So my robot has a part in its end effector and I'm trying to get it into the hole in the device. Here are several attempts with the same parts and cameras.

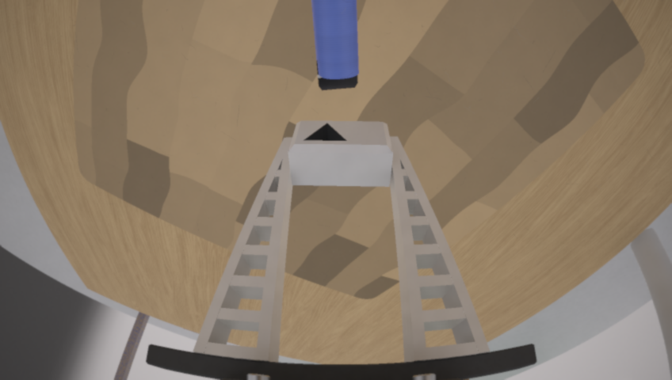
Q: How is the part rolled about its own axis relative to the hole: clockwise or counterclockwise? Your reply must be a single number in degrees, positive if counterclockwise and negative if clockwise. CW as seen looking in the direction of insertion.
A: 7.8
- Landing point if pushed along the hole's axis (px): (337, 140)

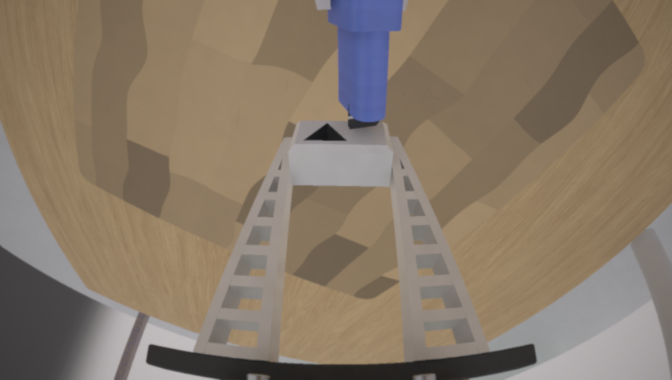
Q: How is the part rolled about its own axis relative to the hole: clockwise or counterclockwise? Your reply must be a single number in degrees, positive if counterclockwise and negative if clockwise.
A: 19.2
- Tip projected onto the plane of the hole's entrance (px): (360, 127)

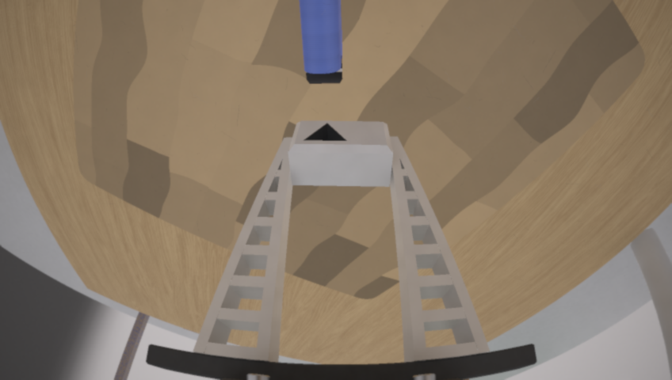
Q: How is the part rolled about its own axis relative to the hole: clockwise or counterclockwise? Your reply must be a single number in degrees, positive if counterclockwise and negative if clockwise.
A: -1.0
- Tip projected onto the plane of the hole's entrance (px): (326, 127)

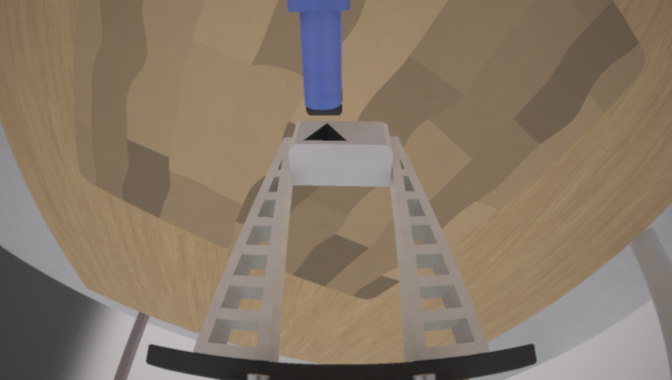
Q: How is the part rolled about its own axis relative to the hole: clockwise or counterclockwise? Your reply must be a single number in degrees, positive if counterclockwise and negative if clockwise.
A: 0.0
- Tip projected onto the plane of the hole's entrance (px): (325, 134)

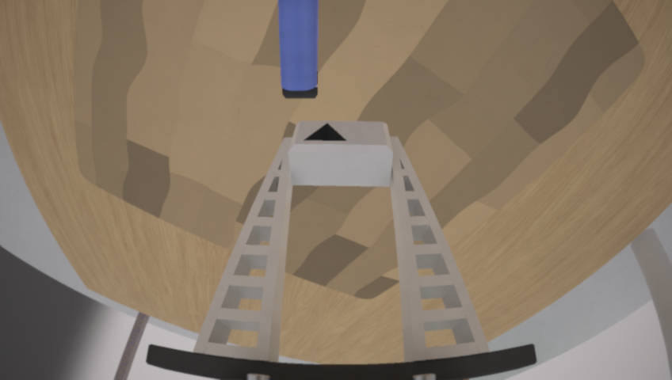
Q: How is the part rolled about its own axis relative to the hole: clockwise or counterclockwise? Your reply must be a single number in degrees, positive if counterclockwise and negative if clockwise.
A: 3.9
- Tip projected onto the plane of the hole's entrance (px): (303, 128)

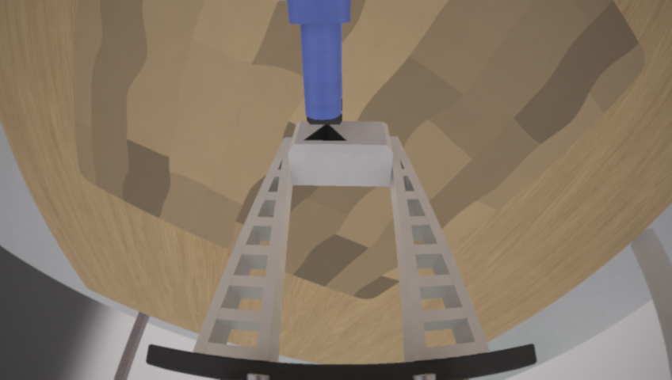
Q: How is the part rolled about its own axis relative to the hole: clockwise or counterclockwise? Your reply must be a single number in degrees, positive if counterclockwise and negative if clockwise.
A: 0.0
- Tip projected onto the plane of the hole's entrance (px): (325, 134)

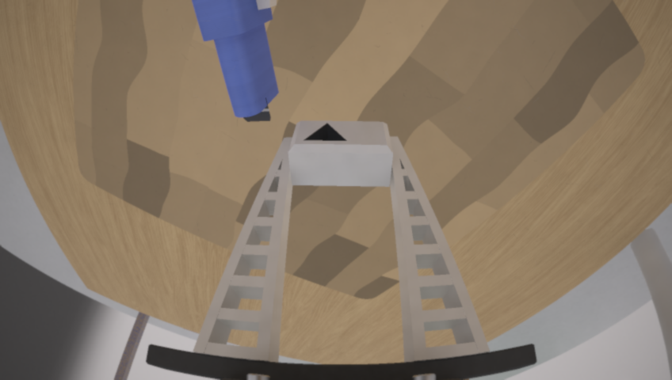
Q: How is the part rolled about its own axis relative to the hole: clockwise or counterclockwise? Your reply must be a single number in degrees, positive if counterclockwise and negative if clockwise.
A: -10.5
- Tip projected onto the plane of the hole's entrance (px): (262, 120)

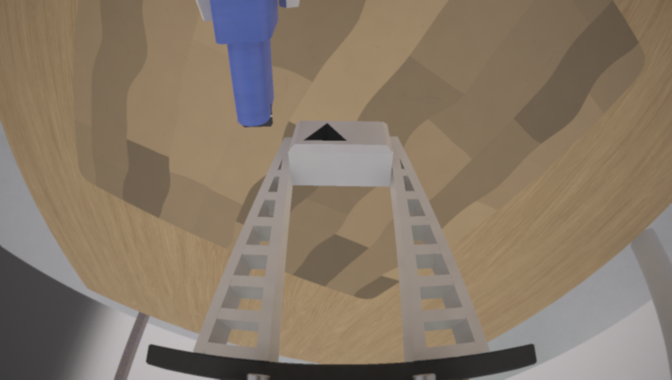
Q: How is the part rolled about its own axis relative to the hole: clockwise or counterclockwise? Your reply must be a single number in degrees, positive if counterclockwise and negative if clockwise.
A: 5.9
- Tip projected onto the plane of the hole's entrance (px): (259, 127)
